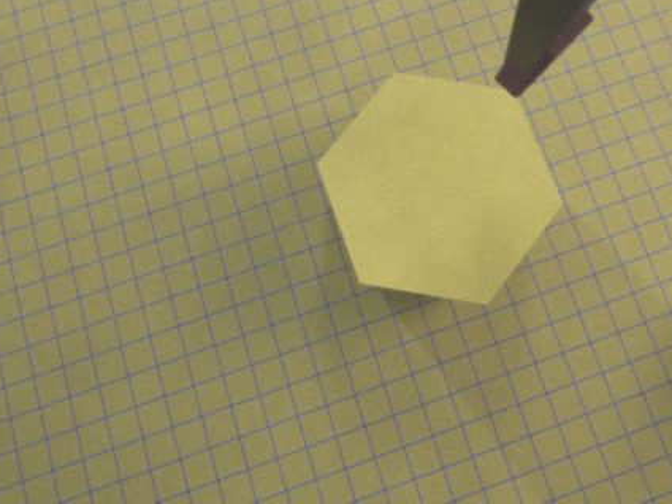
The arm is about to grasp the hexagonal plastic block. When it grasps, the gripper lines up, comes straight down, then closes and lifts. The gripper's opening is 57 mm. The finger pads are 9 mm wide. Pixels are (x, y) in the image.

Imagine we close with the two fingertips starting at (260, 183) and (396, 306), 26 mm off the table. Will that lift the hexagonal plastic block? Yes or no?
No
